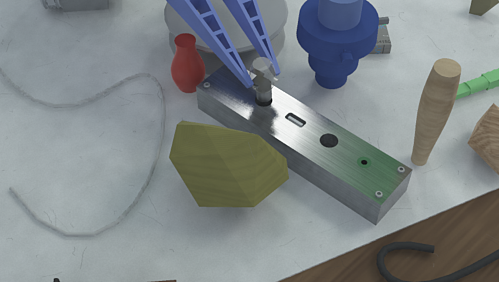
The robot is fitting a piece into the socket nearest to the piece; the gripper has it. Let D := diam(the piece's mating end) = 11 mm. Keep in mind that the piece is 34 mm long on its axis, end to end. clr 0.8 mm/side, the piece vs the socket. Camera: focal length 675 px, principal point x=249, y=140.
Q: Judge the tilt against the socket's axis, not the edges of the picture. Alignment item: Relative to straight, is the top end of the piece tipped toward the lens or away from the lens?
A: The top end is tipped 3.4° toward the lens.

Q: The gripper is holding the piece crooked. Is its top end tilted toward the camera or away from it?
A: toward

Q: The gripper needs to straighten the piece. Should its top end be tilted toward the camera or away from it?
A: away

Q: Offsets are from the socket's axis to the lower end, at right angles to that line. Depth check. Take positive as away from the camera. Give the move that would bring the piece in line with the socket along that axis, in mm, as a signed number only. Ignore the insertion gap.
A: -1.5

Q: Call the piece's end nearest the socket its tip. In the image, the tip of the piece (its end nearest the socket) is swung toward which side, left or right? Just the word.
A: right

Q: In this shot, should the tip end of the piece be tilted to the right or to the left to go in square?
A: It should be tilted to the left.
